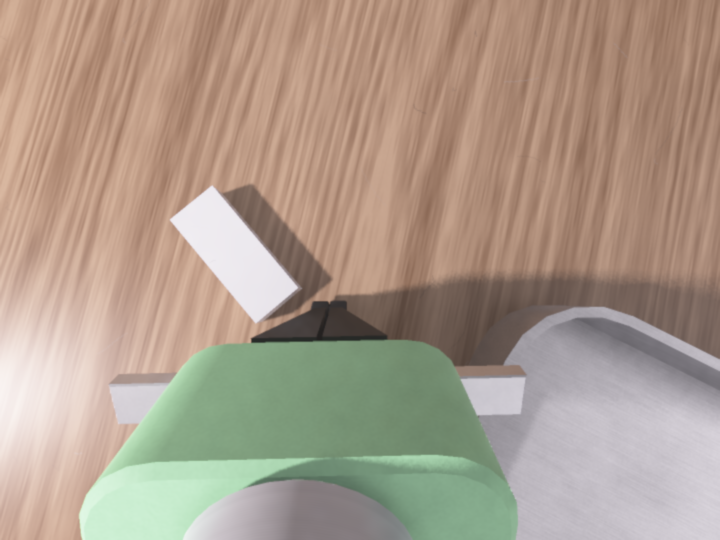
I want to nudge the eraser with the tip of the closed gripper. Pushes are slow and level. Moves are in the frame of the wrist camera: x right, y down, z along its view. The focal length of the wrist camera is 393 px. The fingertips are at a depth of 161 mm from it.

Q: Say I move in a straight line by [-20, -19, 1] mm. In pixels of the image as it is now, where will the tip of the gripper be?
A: [281, 272]

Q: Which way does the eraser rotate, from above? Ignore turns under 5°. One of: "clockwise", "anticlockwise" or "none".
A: anticlockwise
